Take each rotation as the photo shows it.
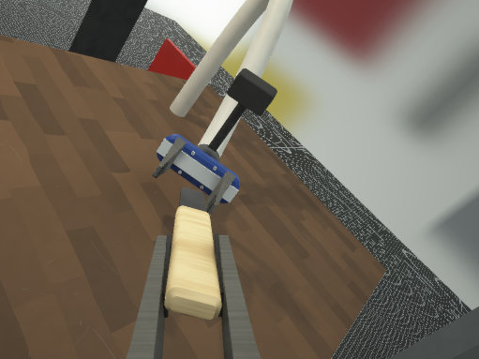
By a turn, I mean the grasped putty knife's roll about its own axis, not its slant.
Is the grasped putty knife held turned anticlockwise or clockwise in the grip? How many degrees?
16 deg clockwise
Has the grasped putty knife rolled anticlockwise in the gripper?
no
